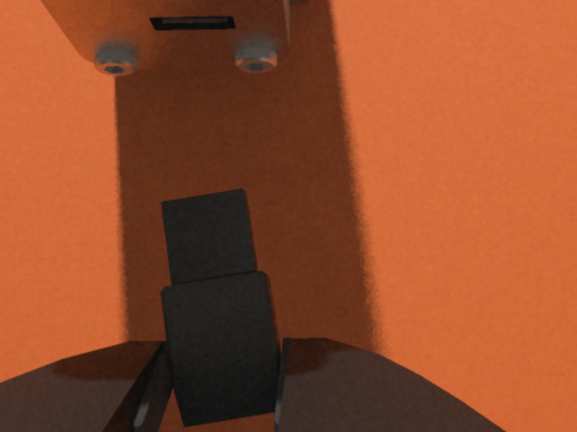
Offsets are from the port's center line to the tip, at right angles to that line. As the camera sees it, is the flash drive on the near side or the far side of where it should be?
the far side
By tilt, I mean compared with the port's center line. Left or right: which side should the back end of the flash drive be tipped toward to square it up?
Left
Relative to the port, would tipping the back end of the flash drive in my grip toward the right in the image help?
No
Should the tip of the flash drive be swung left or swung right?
It should be swung right.
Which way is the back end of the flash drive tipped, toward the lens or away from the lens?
Away from the lens
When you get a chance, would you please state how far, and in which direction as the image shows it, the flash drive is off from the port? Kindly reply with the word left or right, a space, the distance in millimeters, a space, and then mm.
right 2.2 mm
